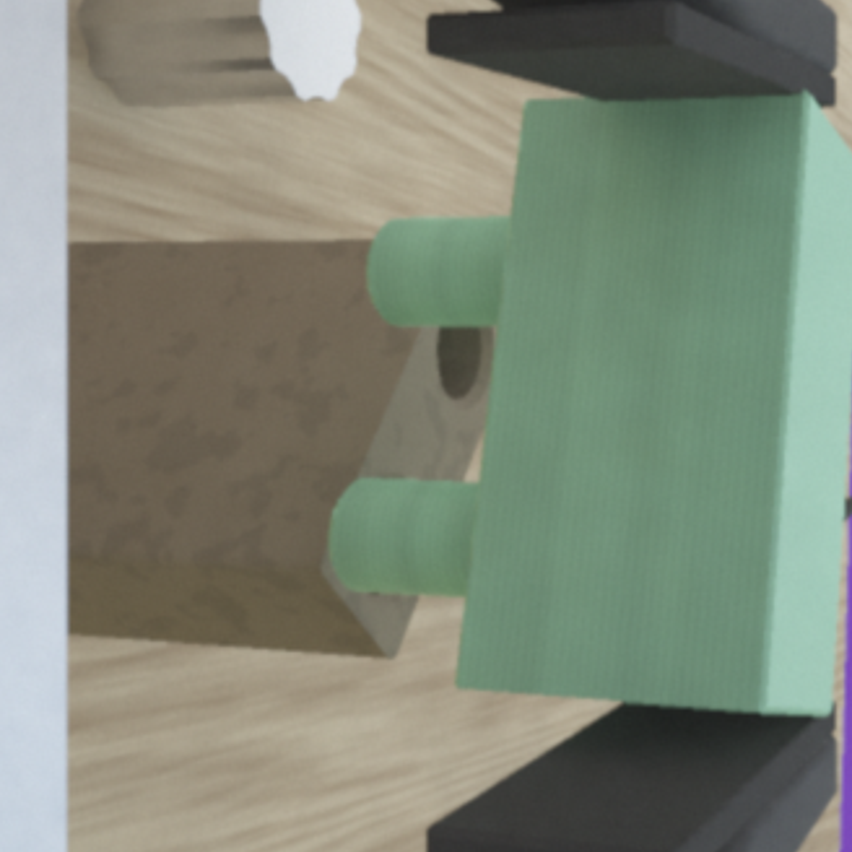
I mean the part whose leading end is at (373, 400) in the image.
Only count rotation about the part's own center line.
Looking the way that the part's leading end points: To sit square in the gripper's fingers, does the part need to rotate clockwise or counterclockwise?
Counterclockwise
